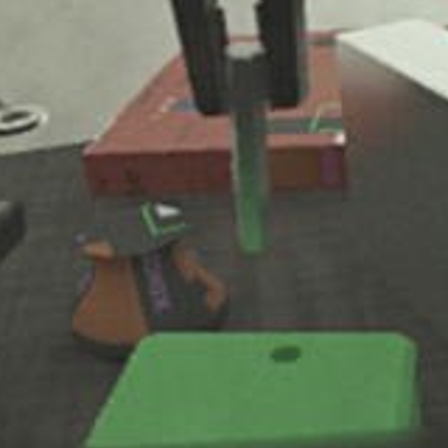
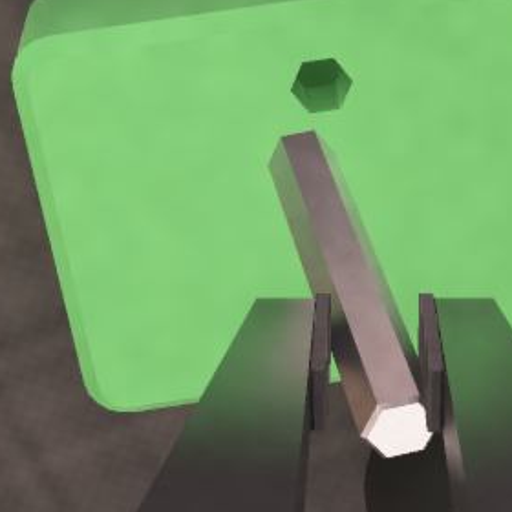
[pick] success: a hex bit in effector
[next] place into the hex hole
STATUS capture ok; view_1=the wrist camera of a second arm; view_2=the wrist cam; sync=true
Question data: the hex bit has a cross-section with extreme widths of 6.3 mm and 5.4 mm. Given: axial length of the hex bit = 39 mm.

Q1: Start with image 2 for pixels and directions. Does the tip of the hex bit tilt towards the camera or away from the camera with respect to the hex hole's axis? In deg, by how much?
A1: 10 deg towards

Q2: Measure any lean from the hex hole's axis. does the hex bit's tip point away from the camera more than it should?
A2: no

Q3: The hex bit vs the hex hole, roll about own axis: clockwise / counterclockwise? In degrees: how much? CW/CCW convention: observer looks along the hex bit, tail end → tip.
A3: 0 deg

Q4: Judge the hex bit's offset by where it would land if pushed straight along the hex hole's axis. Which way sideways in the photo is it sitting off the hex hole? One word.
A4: left

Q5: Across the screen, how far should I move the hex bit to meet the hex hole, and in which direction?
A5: 3 mm to the right

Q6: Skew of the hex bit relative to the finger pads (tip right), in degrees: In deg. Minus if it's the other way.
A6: -13

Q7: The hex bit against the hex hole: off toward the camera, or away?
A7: toward the camera

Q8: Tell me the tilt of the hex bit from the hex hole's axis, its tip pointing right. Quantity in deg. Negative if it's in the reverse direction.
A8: -6
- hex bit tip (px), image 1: [255, 243]
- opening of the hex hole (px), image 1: [285, 354]
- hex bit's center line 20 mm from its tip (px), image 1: [249, 149]
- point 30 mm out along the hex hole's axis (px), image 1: [266, 211]
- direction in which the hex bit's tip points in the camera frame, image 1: [0.00, 0.80, 0.60]
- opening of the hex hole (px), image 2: [321, 85]
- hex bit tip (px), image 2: [300, 156]
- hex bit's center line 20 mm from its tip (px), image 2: [347, 281]
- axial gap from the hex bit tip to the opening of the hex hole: 2.3 cm
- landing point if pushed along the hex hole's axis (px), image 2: [286, 71]
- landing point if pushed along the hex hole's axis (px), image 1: [270, 348]

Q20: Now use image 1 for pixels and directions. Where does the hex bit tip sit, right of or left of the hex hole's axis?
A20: left

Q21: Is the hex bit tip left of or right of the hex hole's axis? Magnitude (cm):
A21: 0.3 cm left
